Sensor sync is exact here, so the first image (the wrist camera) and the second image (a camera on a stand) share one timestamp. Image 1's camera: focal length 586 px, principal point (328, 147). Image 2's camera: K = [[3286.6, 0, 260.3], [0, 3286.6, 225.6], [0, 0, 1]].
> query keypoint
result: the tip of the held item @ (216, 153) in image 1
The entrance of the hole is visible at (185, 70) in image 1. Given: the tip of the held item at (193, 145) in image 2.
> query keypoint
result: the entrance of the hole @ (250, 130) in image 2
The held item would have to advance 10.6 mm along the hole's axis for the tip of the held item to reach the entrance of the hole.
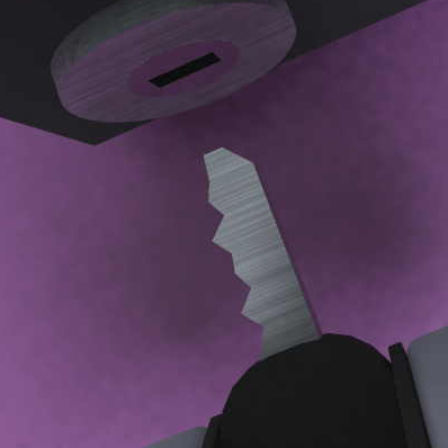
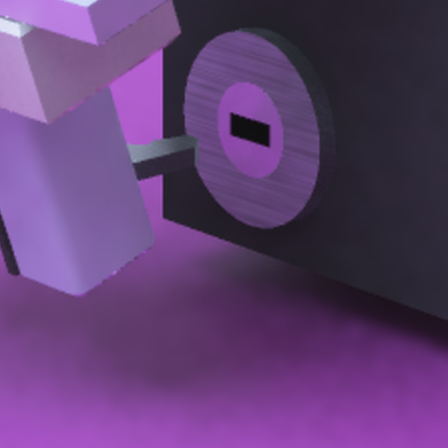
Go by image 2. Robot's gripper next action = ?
It's lined up and straight, so guide it straight in.
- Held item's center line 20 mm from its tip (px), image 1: (279, 323)
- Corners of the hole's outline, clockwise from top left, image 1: (147, 80), (212, 51), (221, 60), (159, 87)
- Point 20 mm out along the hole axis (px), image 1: (244, 230)
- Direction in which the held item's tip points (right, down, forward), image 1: [-0.37, -0.91, 0.19]
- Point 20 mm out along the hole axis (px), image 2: (141, 158)
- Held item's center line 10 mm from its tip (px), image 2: (137, 160)
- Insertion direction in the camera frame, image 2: [0.73, -0.21, 0.65]
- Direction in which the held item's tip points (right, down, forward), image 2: [0.73, -0.21, 0.65]
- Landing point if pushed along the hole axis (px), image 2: (250, 131)
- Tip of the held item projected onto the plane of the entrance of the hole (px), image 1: (185, 70)
